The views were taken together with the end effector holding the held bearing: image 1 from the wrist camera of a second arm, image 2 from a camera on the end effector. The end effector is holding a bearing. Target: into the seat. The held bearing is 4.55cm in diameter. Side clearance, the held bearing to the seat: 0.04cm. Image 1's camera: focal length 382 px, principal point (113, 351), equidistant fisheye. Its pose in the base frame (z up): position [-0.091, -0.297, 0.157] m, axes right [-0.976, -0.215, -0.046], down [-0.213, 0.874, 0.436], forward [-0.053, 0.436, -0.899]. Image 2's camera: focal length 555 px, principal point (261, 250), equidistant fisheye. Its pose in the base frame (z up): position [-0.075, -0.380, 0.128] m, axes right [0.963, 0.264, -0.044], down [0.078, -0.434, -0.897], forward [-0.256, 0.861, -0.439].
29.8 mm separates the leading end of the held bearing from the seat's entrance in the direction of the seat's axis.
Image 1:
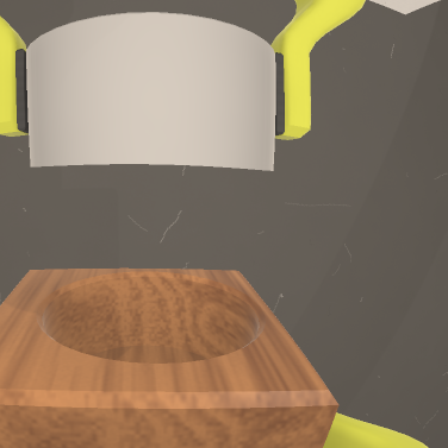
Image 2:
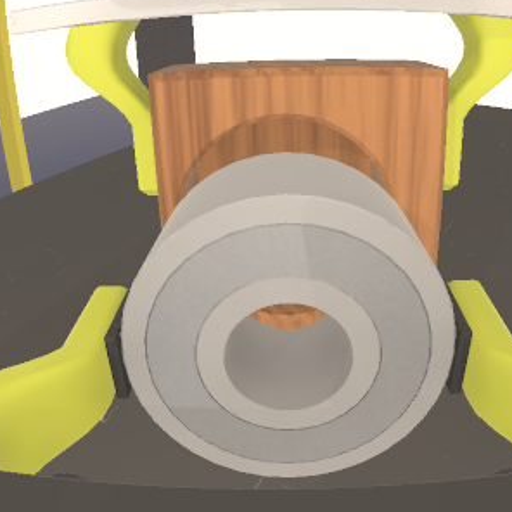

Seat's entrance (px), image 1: (151, 304)
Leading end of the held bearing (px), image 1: (151, 162)
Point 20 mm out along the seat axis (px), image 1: (152, 211)
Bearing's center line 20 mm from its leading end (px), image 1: (150, 63)
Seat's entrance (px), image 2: (285, 224)
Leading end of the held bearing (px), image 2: (287, 285)
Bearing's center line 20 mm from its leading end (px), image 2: (288, 351)
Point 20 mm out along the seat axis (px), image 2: (286, 262)
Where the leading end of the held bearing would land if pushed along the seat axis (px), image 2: (286, 224)
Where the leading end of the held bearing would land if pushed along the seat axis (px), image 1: (150, 305)
